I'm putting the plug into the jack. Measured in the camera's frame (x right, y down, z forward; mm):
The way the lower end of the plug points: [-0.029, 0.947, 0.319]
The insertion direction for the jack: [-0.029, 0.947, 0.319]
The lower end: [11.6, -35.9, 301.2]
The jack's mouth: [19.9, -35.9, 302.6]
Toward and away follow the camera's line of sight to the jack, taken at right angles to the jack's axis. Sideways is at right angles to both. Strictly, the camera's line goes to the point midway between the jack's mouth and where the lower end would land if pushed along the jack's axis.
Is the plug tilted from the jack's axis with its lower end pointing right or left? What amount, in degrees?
0°

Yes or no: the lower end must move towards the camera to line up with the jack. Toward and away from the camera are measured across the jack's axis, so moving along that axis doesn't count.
no

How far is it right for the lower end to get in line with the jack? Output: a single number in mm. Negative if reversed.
8
